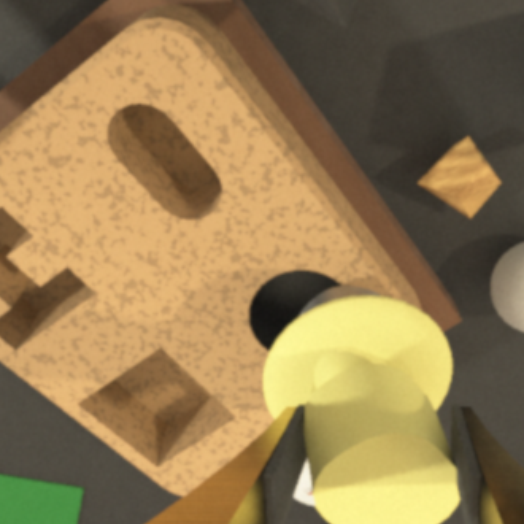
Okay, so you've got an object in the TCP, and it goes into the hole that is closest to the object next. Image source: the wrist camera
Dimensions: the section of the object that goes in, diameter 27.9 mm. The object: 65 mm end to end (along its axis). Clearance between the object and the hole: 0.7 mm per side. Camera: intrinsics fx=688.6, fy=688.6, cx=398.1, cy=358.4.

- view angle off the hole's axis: 31 degrees
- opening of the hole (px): (302, 317)
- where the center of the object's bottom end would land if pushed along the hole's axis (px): (344, 317)
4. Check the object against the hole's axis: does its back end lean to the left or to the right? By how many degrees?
right, 5 degrees
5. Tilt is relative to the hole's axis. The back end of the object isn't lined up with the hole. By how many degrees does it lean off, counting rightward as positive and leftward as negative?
+5°
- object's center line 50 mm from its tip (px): (376, 443)
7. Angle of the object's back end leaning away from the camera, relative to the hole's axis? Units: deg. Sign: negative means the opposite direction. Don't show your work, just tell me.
+1
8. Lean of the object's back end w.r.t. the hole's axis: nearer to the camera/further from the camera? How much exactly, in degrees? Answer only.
further, 1 degree
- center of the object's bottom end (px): (344, 322)
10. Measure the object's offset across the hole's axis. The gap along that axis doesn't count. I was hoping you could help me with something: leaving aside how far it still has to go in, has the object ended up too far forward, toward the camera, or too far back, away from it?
back
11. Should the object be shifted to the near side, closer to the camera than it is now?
Yes
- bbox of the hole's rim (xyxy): [248, 269, 355, 361]
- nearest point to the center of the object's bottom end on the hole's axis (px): (302, 322)
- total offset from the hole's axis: 11.4 mm
